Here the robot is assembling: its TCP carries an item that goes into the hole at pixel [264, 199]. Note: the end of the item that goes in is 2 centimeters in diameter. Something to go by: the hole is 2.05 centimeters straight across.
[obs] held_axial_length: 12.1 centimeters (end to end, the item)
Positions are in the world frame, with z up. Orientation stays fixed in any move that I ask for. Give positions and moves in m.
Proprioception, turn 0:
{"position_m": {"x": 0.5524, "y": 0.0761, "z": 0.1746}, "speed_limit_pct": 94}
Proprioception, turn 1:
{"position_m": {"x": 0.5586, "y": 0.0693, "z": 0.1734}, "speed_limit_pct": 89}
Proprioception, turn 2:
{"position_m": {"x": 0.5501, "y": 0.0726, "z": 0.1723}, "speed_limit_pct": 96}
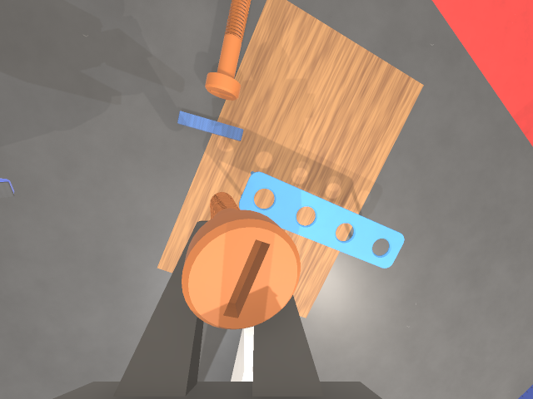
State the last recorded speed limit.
96%
